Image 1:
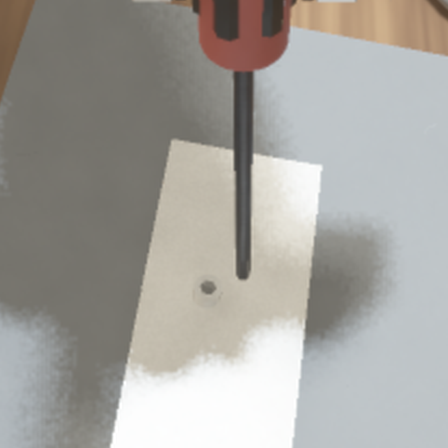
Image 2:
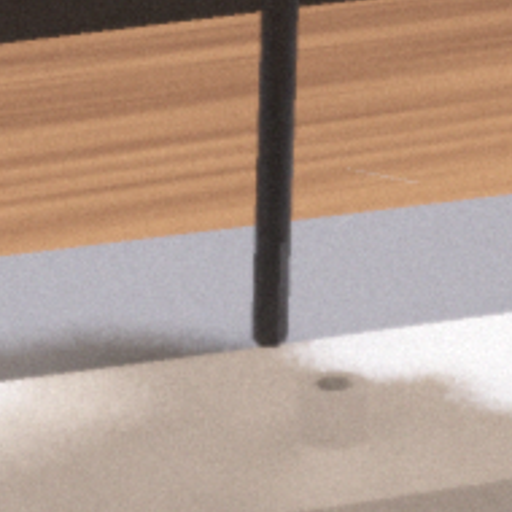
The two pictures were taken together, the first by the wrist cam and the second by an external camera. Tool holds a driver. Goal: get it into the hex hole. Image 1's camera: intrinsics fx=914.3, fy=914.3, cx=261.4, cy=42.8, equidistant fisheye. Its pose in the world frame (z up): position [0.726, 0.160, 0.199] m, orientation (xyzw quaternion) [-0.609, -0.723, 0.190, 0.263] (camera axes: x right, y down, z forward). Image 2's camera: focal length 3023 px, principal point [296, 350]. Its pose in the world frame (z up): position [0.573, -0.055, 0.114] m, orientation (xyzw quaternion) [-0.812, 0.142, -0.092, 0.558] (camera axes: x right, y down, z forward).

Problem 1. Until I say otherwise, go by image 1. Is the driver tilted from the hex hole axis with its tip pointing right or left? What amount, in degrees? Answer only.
right, 7 degrees
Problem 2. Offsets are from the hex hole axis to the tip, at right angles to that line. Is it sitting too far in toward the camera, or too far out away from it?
Too far out away from it
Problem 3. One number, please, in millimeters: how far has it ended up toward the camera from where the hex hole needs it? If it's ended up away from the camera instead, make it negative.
-4.3 mm
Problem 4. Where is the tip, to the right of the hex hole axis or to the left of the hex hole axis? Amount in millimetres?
right, 6.2 mm
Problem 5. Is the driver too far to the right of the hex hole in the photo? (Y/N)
Y
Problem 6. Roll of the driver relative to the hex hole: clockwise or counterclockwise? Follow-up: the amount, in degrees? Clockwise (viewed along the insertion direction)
Unclear from this view: probably between 15 degrees clockwise and 20 degrees counterclockwise. I'd look again from closer, or from another side.
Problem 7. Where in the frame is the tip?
[243, 275]
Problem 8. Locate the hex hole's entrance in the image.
[208, 287]
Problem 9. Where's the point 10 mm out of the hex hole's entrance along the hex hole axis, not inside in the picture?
[213, 269]
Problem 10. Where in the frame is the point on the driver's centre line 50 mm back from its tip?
[243, 151]
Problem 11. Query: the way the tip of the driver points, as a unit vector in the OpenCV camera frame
[-0.02, 0.62, 0.79]
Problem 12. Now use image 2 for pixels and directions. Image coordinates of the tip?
[269, 341]
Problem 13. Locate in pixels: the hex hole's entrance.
[333, 384]
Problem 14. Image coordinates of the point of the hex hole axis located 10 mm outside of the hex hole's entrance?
[333, 271]
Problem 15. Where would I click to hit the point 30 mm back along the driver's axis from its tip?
[279, 13]
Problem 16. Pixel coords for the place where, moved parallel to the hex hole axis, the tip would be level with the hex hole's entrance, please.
[269, 362]
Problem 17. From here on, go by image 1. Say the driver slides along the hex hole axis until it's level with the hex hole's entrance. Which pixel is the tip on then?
[241, 278]
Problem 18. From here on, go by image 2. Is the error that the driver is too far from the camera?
Yes
